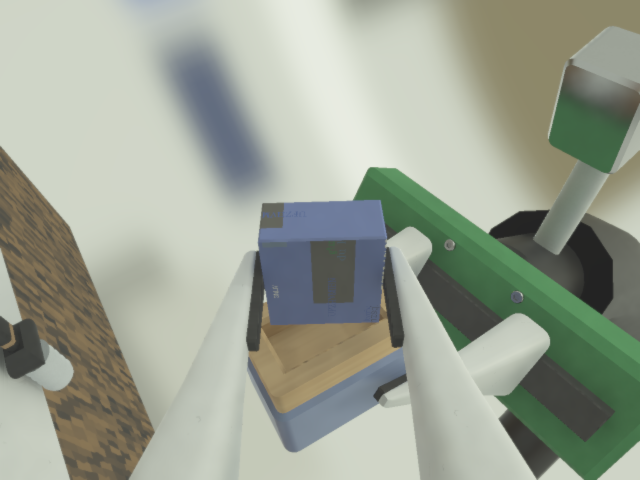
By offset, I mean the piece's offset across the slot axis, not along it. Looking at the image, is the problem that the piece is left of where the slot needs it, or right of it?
It's right of it.
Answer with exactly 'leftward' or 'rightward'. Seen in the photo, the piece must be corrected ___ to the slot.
leftward
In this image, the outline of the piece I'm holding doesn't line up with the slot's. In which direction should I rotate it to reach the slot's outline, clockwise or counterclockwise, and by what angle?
Counterclockwise, 28°.
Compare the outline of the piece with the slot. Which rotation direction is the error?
Clockwise
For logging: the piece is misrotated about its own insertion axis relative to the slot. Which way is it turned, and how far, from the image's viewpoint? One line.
clockwise 28 degrees
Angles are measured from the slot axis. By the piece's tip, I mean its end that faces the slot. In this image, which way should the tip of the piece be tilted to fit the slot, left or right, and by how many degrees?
Right, 4 degrees
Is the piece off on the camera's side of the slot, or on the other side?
the camera's side
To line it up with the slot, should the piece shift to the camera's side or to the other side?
the other side
